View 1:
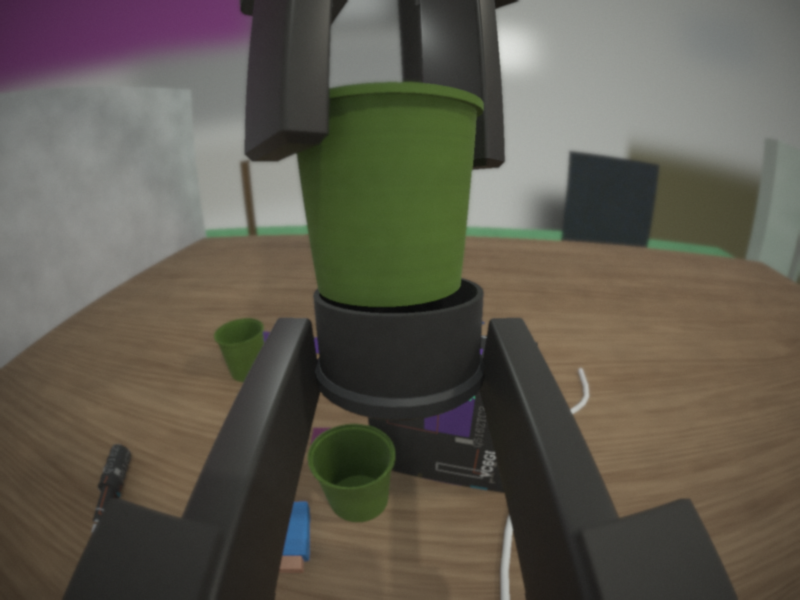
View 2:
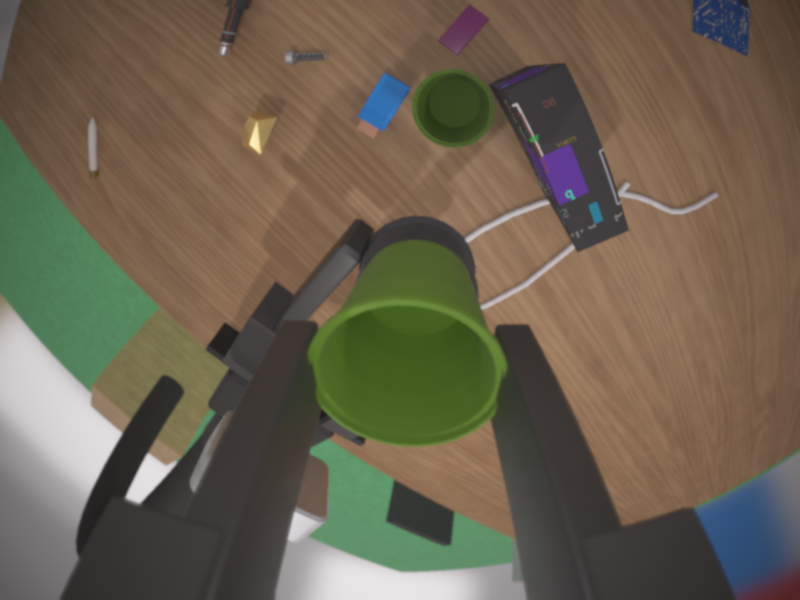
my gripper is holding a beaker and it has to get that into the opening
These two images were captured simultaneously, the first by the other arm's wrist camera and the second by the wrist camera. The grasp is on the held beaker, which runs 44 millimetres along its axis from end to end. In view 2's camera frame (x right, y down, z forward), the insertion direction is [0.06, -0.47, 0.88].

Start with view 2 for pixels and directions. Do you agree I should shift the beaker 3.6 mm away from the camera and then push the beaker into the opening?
No. Tilt the beaker's rear end 2 deg right and 2 deg toward the camera, pivoting on its leading end. Then make that move, and guide it straight in.
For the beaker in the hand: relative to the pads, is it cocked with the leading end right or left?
Right
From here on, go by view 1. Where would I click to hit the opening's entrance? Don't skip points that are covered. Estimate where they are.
[398, 288]
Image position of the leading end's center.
[389, 281]
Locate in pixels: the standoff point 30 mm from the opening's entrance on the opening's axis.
[396, 165]
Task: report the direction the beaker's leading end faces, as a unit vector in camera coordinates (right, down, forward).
[0.02, 0.95, 0.32]
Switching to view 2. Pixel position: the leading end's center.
[416, 291]
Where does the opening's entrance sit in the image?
[416, 299]
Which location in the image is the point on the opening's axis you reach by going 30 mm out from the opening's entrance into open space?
[414, 354]
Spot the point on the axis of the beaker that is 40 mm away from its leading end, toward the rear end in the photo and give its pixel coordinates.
[406, 376]
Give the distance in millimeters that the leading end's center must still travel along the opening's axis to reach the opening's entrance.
1.2 mm
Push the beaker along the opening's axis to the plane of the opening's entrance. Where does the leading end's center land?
[416, 290]
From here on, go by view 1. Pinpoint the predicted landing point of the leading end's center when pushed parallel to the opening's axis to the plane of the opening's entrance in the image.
[389, 286]
